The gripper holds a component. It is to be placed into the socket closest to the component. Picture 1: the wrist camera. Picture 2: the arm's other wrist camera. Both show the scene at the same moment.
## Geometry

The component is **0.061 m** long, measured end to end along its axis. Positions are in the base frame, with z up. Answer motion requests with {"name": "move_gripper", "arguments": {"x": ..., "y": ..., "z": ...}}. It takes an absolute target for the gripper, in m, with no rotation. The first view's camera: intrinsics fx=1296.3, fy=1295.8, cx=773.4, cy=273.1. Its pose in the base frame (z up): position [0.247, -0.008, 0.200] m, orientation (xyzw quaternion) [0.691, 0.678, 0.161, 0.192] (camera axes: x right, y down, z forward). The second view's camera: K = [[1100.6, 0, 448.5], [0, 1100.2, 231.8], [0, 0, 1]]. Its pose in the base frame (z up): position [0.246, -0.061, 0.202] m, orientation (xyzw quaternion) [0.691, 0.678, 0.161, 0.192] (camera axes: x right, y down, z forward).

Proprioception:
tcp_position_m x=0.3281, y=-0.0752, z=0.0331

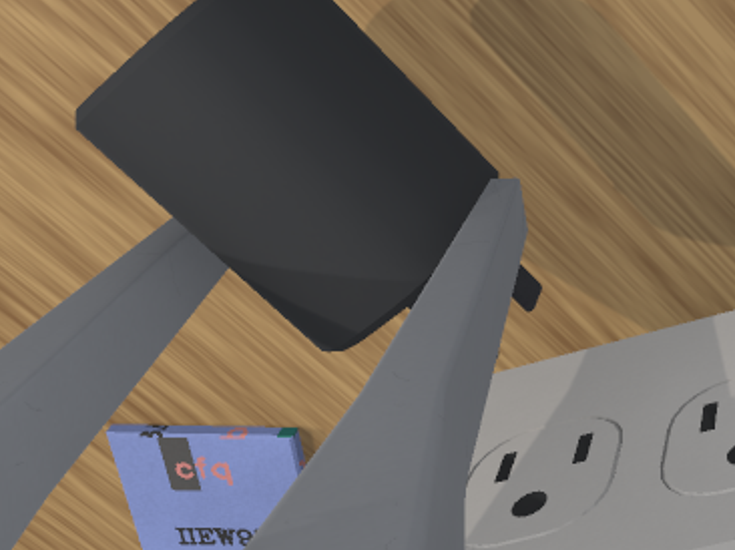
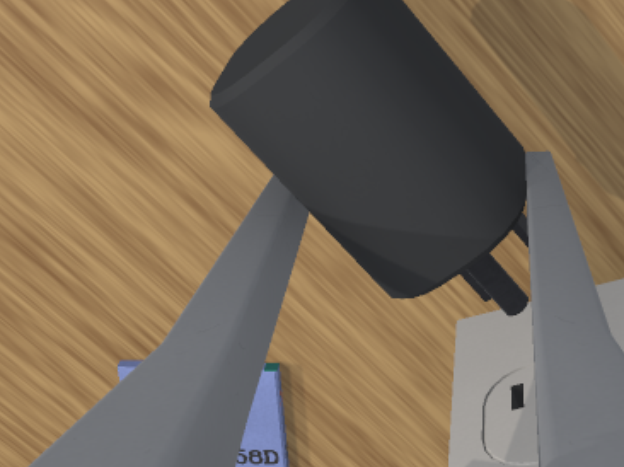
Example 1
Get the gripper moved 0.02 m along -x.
{"name": "move_gripper", "arguments": {"x": 0.3081, "y": -0.0752, "z": 0.0331}}
